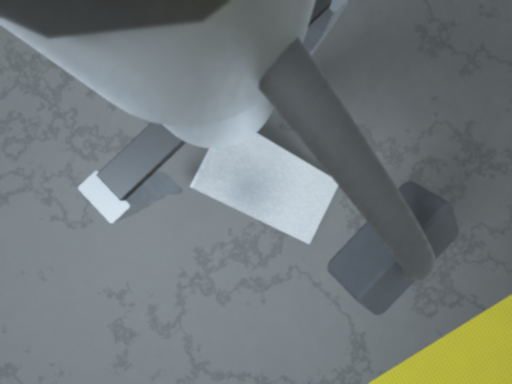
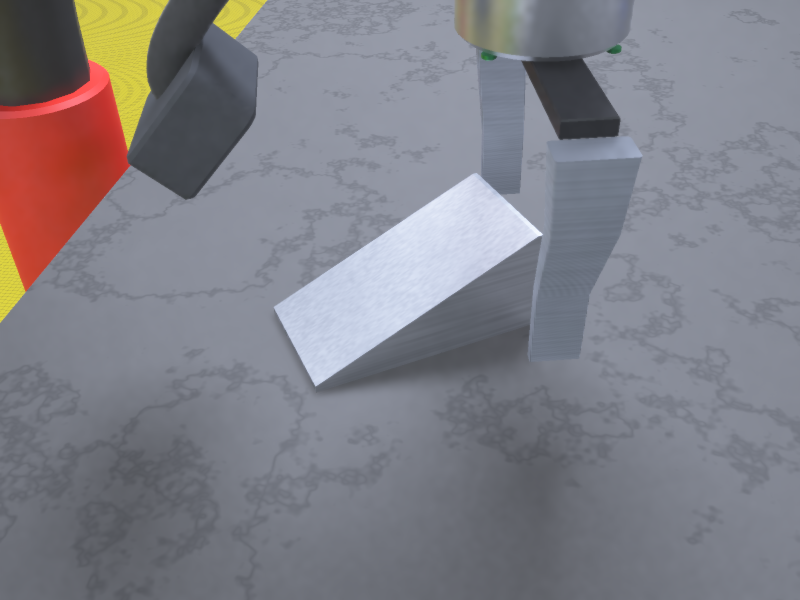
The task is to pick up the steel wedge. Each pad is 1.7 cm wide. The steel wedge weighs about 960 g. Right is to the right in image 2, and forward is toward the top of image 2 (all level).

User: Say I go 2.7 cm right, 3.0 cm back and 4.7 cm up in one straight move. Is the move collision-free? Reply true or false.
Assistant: true
